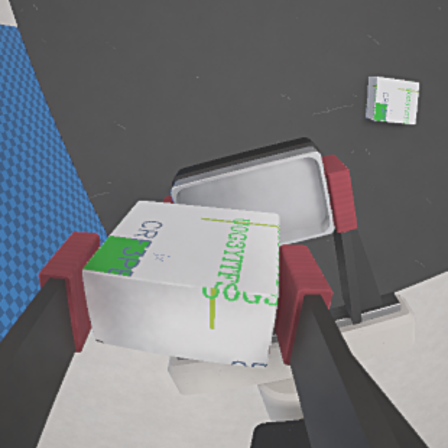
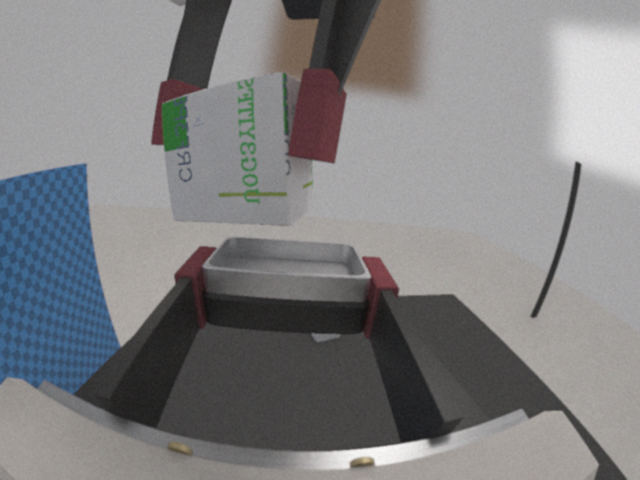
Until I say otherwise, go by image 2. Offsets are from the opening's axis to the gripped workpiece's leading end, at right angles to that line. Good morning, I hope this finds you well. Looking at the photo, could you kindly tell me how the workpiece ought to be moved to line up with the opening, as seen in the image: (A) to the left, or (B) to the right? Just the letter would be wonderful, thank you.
B
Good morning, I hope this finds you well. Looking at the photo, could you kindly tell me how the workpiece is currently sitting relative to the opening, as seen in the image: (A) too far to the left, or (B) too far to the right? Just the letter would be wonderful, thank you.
A
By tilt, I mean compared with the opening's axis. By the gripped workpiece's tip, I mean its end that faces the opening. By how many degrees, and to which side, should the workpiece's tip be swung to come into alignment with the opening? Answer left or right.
7 degrees, left
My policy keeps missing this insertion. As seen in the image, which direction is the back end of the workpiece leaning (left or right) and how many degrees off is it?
Left, 7 degrees
